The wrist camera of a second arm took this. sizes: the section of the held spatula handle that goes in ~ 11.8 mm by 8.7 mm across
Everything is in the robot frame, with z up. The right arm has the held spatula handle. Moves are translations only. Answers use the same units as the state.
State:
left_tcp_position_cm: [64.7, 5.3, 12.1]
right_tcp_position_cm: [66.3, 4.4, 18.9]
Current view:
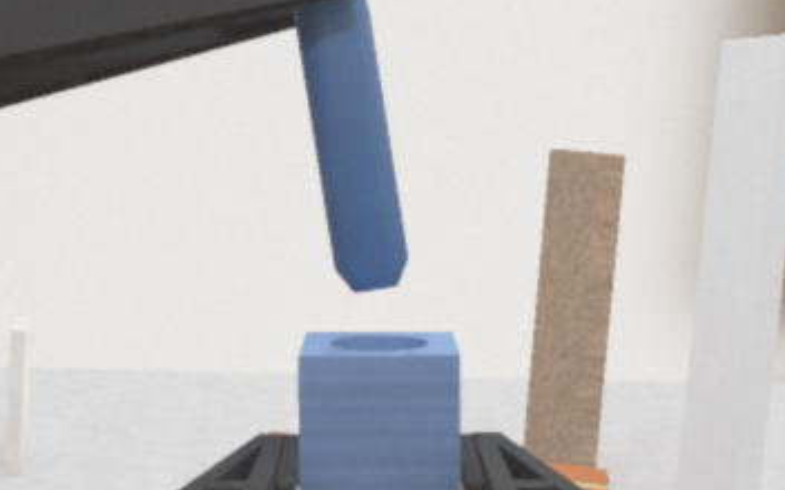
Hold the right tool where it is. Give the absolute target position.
[66.3, 4.4, 18.9]
